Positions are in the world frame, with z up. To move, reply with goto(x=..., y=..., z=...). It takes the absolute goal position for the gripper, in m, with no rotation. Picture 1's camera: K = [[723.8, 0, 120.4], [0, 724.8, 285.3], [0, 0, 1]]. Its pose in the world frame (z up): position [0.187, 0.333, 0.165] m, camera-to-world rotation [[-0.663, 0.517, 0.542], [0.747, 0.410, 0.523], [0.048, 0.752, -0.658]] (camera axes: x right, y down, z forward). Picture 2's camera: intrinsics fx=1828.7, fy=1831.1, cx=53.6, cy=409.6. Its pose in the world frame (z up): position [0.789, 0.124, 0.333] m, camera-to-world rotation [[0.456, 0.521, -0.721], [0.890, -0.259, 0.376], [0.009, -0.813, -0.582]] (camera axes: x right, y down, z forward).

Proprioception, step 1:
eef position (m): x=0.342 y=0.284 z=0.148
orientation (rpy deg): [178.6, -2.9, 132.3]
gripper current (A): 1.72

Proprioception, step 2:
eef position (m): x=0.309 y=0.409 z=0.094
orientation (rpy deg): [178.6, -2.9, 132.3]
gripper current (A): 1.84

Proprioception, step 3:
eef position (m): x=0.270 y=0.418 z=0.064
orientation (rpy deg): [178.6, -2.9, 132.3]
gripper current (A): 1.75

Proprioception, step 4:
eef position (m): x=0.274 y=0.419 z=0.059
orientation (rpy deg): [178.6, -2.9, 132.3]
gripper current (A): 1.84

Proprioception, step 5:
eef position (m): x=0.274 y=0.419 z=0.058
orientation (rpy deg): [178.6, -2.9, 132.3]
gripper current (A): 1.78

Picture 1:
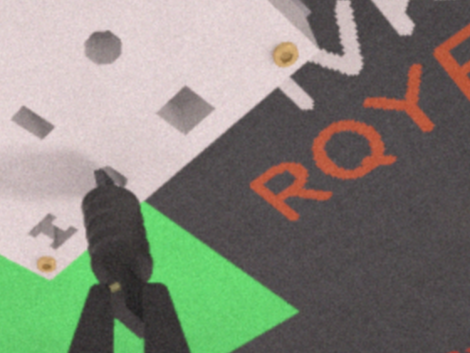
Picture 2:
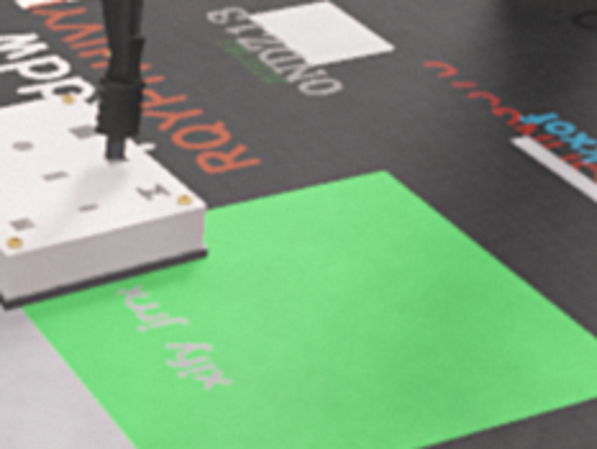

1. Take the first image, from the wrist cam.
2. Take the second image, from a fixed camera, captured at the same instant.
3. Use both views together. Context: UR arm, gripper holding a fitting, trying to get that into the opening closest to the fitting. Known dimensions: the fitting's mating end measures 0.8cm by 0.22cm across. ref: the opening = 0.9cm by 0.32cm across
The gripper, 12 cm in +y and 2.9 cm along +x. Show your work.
Now at x=0.274 y=0.419 z=0.058
Move by x=0.029 y=0.120 z=0.000
x: 0.274 + 0.029 = 0.303
y: 0.419 + 0.120 = 0.539
z: 0.058 + 0.000 = 0.058
=> goto(x=0.303, y=0.539, z=0.058)
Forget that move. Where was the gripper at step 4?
x=0.274 y=0.419 z=0.059
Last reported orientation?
[178.6, -2.9, 132.3]
